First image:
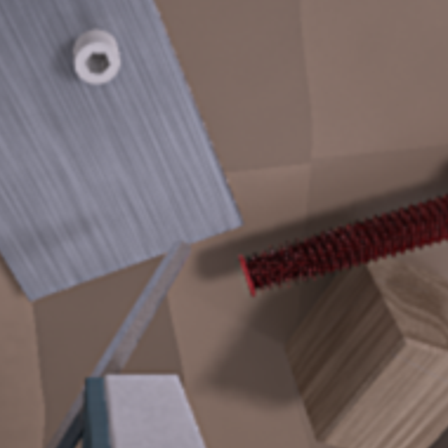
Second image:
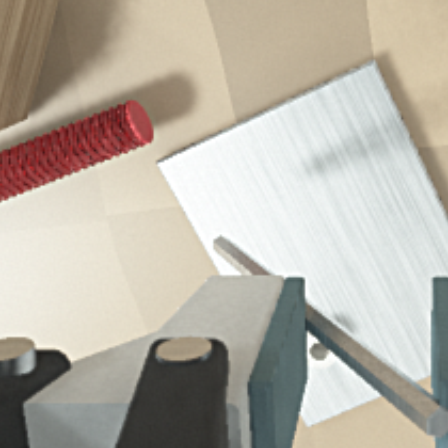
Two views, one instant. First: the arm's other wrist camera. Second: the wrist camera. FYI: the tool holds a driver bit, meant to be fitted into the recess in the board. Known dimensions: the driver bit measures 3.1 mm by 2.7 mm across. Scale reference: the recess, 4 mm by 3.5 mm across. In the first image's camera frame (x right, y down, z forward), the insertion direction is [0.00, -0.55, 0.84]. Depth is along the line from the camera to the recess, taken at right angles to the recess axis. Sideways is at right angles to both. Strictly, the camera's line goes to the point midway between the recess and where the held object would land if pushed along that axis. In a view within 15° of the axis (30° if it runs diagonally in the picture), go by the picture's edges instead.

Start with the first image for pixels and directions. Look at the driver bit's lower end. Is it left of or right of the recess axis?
right

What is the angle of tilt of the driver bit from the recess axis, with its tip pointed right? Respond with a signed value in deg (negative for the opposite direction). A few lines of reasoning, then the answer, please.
Tip at (182,247)
30 mm back along its center line: (101,381)
If it were straight, that would be at (218,391)
The difference has a component of 112.8 px left
At about 7.88 px/mm, that's 112.8 / 7.88 = 14.3 mm
Its rear end leans asin(14.3 / 30) = 28° that way, so its tip points right
So: 28

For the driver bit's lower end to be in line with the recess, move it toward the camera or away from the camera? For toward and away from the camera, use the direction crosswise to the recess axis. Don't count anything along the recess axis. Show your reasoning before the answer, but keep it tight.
The first image: tip at (182,247), recess at (97,63)
The second image: tip at (220,243), recess at (319,351)
Let g be the gap along the axis, d the offset away from the first image's camera, and s the offset to the right in the first image
s ≈ 6.8 mm
In the first image it looks 29.8 mm out along the axis: 0.43 g + 0.9 d - 0.05 s = 29.8
In the second image it looks -13.2 mm out along the axis: 0.46 g - 0.79 d + 0.4 s = -13.2
Solving: g = 12.6 mm, d = 27.5 mm
So: toward
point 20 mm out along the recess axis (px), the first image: (108,129)
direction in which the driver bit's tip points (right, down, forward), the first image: [0.48, -0.53, 0.70]
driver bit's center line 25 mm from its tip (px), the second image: (276,289)
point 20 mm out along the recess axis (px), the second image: (306,410)
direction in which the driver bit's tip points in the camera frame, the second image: [-0.49, -0.20, 0.85]
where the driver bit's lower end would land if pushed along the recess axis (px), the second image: (236,218)
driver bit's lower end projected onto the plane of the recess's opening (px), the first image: (171,200)
